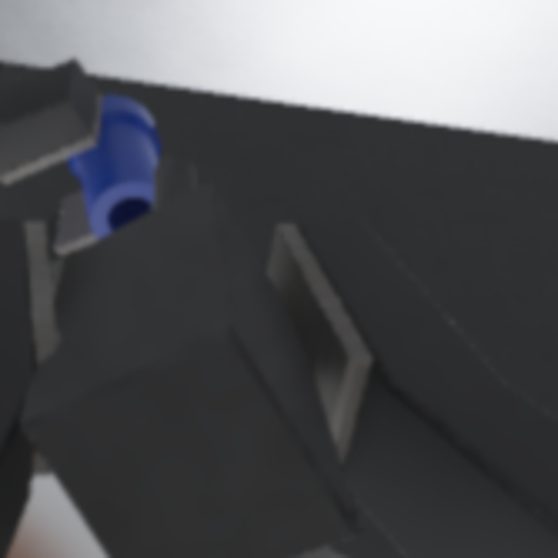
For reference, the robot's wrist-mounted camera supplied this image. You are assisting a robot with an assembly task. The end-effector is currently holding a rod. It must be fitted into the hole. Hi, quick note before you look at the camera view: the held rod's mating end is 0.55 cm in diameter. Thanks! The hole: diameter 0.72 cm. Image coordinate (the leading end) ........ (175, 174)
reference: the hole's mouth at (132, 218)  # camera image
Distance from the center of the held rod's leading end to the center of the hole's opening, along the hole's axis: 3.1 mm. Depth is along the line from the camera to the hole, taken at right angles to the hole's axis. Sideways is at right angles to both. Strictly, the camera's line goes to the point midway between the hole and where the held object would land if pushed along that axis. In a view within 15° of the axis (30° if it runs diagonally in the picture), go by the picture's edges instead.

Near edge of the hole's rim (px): (125, 197)
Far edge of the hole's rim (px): (139, 237)
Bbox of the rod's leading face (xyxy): [154, 154, 196, 193]
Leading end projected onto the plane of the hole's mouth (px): (170, 162)
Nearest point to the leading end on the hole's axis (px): (136, 231)

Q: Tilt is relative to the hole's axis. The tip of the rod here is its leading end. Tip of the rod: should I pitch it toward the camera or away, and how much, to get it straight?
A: Toward, 16°

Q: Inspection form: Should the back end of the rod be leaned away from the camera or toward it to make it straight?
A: The back end should be leaned 16° away from the camera.

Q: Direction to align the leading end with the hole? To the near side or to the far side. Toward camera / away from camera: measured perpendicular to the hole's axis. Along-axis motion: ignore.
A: Far side

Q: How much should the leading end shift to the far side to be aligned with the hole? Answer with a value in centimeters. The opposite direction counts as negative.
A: 0.7

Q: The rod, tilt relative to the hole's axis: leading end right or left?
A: Right
